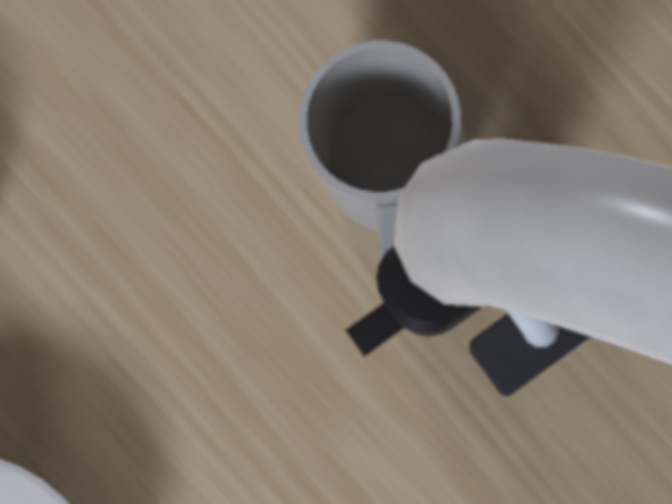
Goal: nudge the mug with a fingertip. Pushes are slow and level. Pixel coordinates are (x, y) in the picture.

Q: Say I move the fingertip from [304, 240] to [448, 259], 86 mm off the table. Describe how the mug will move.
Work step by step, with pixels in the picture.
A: In the picture, it goes mostly right.
The center of mass is at [389, 158]. Projected to the push's height, it's at [383, 141].
The push's line passes below the center of mass.
Pushing right, below the center of mass, turns it counterclockwise.
Answer: It slides, and turns counterclockwise by about 35° (seen from above).
